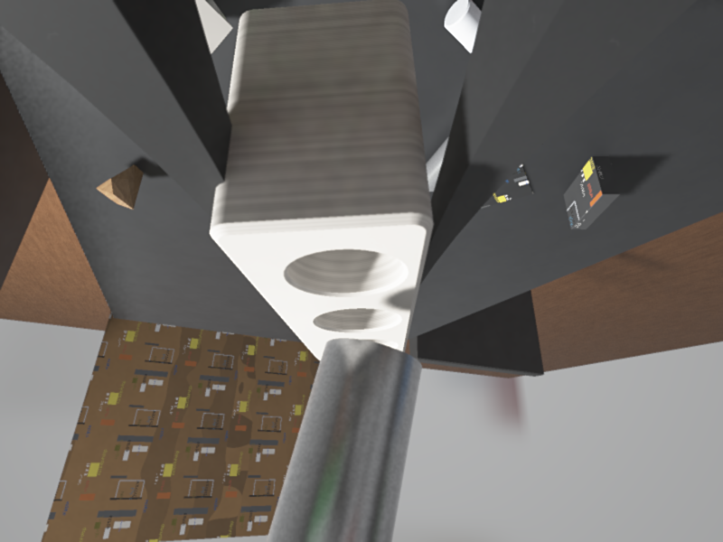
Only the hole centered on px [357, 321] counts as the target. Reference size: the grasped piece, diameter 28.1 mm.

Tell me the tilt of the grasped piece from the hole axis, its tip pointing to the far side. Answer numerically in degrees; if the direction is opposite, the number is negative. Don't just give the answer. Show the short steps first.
If it were straight, the grasped piece would be seen about 79° from end-on
It's seen about 74° from end-on
Its rear end leans 79 - 74 = 5° to the near side, so its tip points to the far side
Final answer: 5
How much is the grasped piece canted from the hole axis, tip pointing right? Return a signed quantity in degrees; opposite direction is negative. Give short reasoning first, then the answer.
Tip at [372, 357]
30 mm back along its center line: [345, 472]
If it were straight, that would be at [377, 476]
The difference has a component of 31.9 px left
At about 3.97 px/mm, that's 31.9 / 3.97 = 8.0 mm
Its rear end leans asin(8.0 / 30) = 15° that way, so its tip points right
Final answer: 15
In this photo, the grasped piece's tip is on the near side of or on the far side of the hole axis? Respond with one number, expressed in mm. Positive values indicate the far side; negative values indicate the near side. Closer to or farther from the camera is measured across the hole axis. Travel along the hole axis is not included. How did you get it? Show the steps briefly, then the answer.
Tip at [372, 357], hole at [357, 321]
Gap along the axis ≈ 15.5 mm
Pushed straight in, it lands at [370, 305]
Its miss has a component of 15.7 px to the near side
Scale that way ≈ 0.91 px/mm
Offset = 15.7 / 0.91 = 17.3 mm
Final answer: -17.3
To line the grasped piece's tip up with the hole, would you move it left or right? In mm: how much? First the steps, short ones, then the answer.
Tip at [372, 357], hole at [357, 321]
Gap along the axis ≈ 15.5 mm
Pushed straight in, it lands at [370, 305]
Its miss has a component of 14.0 px right
Scale that way ≈ 3.12 px/mm
Offset = 14.0 / 3.12 = 4.5 mm
Final answer: Left, 4.5 mm
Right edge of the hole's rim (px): [398, 320]
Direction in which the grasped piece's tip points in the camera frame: [0.24, -0.85, 0.46]
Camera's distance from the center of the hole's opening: 13.4 cm
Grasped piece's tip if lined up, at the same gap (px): [358, 367]
